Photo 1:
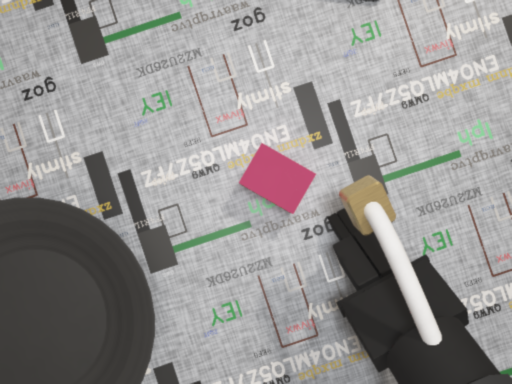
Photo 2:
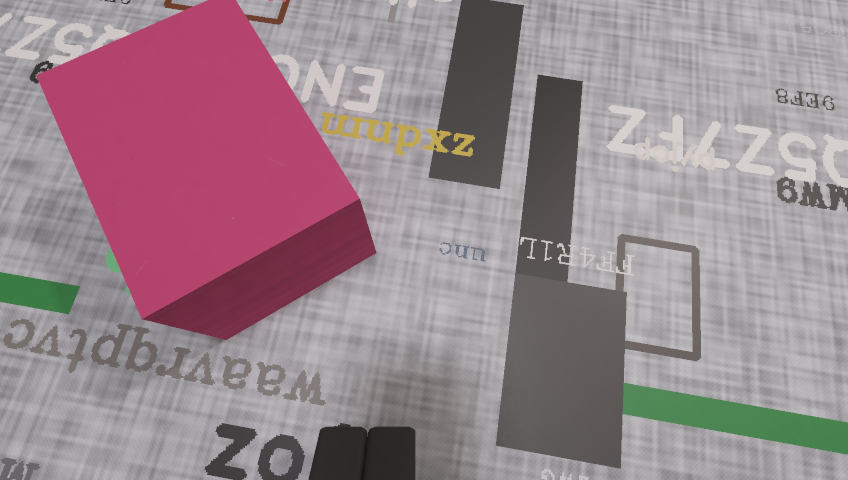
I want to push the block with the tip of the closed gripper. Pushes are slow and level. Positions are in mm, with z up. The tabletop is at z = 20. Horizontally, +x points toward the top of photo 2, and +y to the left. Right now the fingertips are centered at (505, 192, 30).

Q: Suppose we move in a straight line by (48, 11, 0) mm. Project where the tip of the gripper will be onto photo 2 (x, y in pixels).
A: (330, 237)

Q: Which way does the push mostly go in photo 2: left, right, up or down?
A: up

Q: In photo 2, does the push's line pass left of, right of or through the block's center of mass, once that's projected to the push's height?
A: Right of it

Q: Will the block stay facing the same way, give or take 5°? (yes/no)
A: no
